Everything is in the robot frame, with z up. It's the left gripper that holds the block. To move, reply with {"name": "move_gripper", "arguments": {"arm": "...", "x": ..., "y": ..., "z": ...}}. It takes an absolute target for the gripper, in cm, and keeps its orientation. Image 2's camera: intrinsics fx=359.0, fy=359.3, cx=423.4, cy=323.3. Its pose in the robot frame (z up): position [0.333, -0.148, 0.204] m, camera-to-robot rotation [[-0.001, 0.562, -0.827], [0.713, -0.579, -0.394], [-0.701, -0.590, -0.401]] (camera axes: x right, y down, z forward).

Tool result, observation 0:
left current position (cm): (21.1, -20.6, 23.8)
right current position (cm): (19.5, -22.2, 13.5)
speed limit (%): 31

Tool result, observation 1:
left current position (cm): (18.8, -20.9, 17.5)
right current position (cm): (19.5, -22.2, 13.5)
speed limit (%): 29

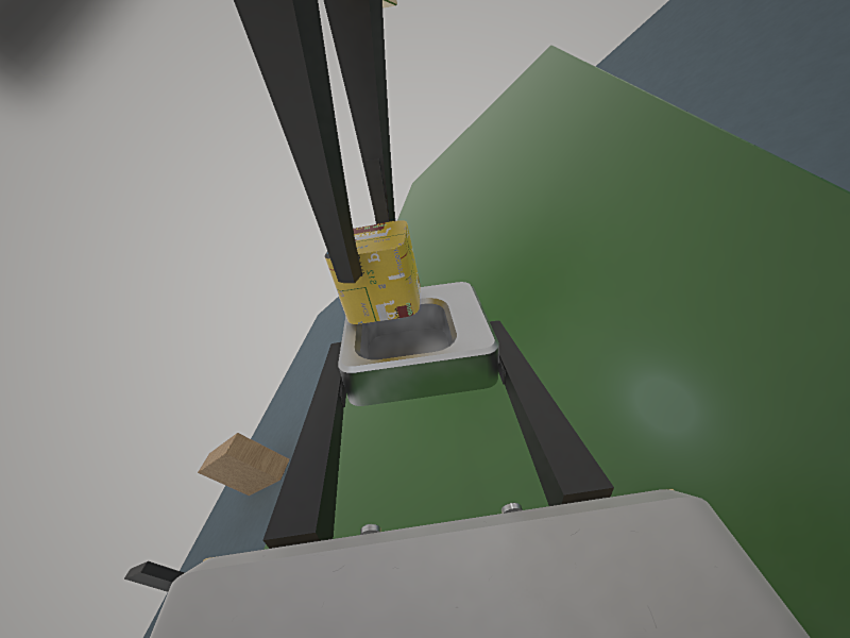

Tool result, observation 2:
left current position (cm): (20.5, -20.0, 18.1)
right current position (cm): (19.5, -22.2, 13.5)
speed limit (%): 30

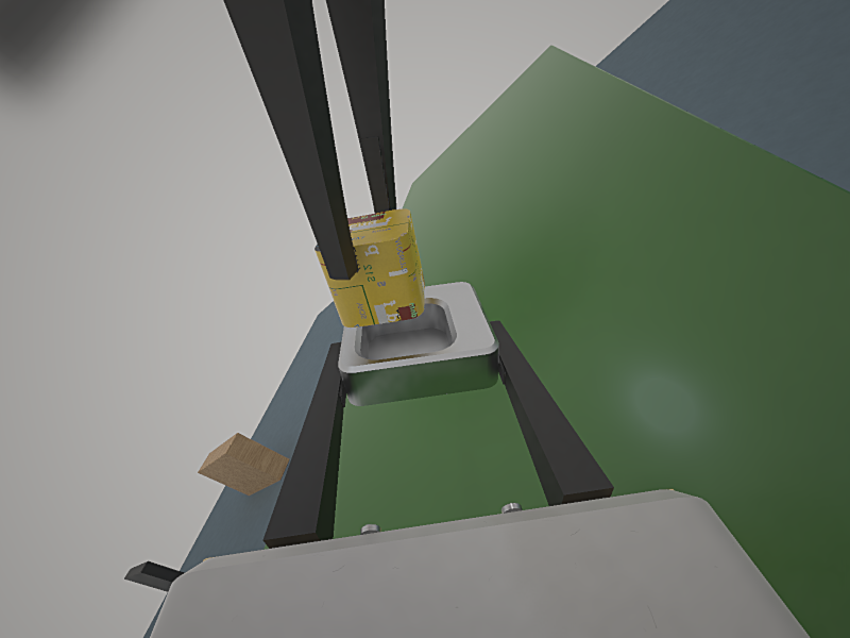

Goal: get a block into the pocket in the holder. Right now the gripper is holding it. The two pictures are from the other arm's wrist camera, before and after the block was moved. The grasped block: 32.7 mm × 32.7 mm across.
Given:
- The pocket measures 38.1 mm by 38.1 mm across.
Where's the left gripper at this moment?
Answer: (20.5, -20.0, 18.1)
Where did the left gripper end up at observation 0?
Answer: (21.1, -20.6, 23.8)
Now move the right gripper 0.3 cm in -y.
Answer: {"name": "move_gripper", "arguments": {"arm": "right", "x": 19.5, "y": -22.5, "z": 13.5}}
